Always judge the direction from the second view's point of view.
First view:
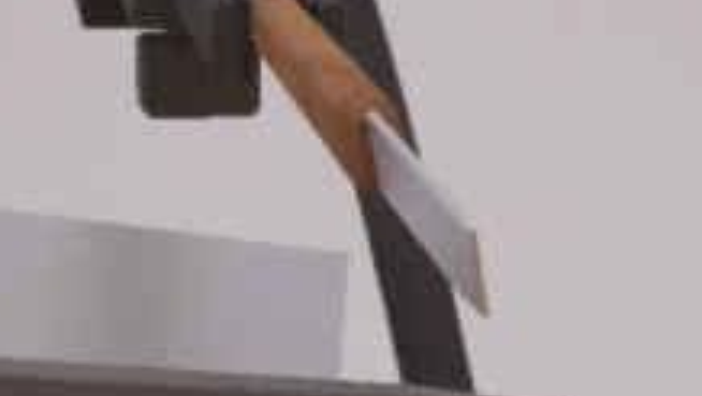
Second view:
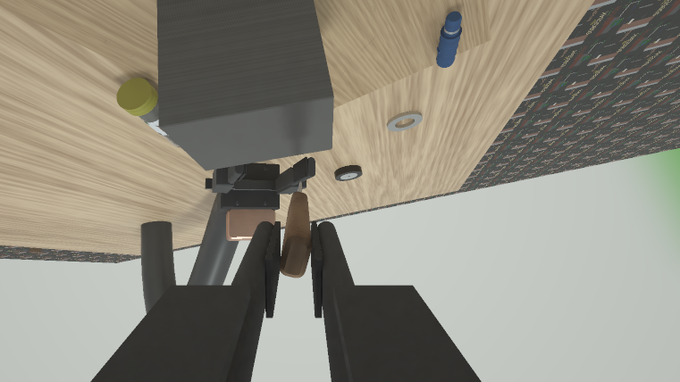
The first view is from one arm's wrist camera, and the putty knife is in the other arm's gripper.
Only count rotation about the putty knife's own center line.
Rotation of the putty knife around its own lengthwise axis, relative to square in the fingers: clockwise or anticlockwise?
clockwise
